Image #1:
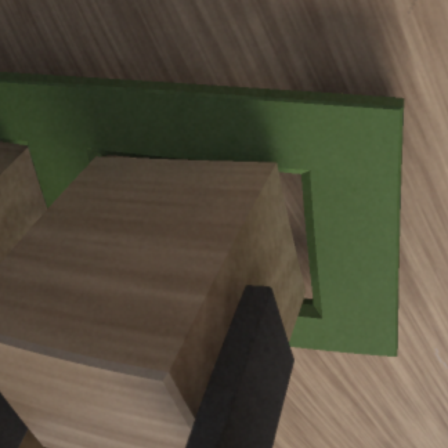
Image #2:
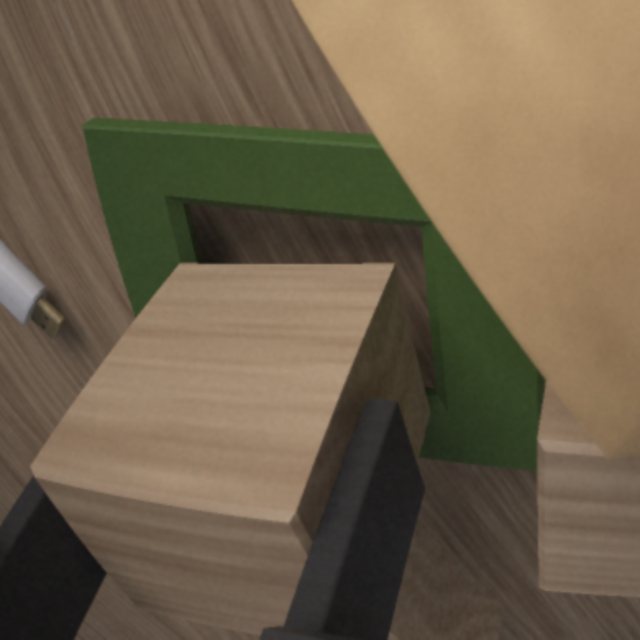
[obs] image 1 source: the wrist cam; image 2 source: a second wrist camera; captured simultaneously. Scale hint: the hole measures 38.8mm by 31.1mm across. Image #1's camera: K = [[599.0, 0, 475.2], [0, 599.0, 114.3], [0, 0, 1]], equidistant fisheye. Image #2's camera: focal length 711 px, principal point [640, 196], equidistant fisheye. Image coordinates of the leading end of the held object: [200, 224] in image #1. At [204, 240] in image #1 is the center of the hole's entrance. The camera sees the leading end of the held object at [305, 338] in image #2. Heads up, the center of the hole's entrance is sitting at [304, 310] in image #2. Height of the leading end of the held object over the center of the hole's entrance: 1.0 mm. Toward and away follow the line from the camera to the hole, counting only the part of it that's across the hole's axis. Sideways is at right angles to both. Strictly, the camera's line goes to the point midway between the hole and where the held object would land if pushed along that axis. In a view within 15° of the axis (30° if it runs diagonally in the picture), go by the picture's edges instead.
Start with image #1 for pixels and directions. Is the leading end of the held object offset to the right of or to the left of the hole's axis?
left
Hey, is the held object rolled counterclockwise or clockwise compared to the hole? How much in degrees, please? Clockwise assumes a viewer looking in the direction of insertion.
counterclockwise, 6 deg
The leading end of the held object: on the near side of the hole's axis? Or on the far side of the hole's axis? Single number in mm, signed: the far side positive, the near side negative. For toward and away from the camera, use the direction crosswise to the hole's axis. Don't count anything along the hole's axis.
-4.1
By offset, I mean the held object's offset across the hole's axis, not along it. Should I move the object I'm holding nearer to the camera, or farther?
I should move it farther.
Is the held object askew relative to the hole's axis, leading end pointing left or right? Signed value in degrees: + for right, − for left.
2
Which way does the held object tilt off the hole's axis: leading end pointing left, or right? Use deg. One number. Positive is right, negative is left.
2
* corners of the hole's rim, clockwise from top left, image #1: [96, 158], [298, 179], [312, 311], [134, 285]
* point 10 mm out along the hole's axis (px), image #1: [186, 276]
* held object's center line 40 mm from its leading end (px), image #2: [206, 551]
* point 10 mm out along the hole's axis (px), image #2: [279, 352]
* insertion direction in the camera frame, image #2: [0.00, -0.46, 0.89]
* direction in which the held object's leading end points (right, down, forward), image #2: [-0.05, -0.47, 0.88]
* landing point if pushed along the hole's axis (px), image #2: [307, 334]
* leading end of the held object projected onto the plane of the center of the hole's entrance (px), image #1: [202, 220]
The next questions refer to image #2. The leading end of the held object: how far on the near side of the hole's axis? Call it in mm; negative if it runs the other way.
-4.0
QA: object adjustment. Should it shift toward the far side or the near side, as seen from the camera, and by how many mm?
Near side, 4.0 mm
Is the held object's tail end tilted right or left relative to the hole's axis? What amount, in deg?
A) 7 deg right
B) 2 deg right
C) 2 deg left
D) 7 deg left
B
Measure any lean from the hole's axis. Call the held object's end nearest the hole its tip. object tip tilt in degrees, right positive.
-2
